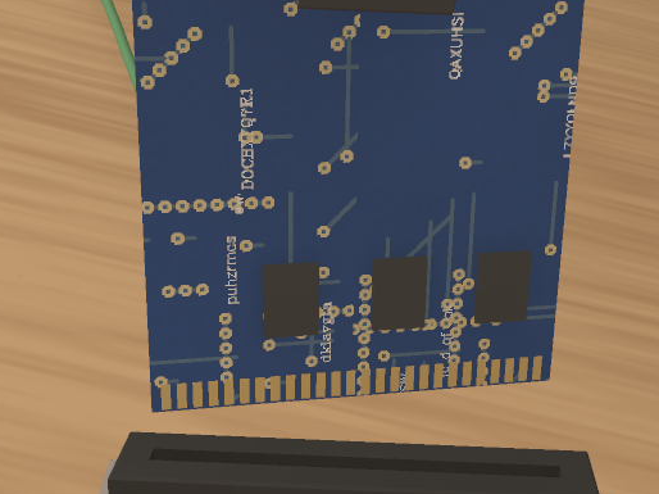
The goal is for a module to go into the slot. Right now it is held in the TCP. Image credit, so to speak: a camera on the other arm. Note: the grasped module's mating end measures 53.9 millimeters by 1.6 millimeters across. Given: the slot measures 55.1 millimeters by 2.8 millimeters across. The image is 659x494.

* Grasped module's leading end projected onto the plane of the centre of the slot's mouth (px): [355, 451]
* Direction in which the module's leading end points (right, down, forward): [-0.03, 0.94, 0.33]
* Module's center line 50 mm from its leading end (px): [366, 18]
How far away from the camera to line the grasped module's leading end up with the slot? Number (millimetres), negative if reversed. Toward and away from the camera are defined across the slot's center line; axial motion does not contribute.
-2.7
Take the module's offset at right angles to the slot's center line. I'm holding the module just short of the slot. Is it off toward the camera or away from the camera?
It's off away from the camera.
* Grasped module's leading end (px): [357, 393]
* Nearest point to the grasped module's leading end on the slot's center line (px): [356, 403]
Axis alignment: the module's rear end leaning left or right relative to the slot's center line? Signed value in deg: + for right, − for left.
0
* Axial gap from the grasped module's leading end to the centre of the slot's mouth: 9.0 mm
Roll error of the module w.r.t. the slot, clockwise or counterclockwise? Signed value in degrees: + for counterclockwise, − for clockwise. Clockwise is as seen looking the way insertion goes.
+14
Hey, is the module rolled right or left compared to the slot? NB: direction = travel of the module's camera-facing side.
Right
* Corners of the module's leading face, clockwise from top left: [157, 406], [540, 376], [544, 381], [157, 413]
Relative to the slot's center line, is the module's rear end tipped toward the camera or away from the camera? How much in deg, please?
0 degrees
